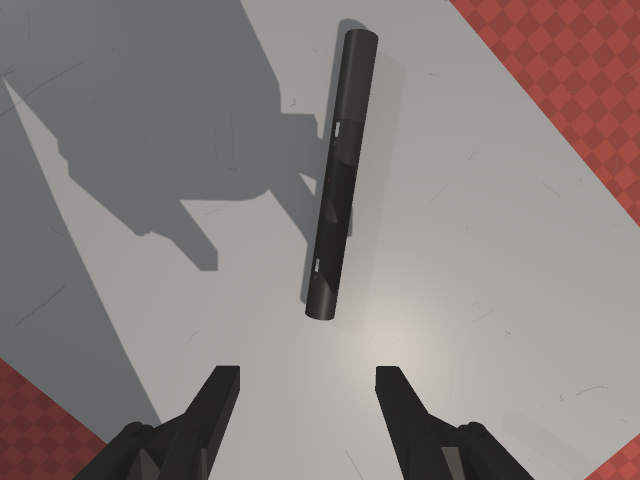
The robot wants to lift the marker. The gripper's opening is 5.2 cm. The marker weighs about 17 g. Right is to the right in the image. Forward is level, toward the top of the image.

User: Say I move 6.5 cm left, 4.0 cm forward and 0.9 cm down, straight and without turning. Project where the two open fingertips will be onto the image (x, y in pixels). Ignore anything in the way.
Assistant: (71, 271) and (207, 273)

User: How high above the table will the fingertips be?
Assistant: 5.2 cm

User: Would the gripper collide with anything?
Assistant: No.
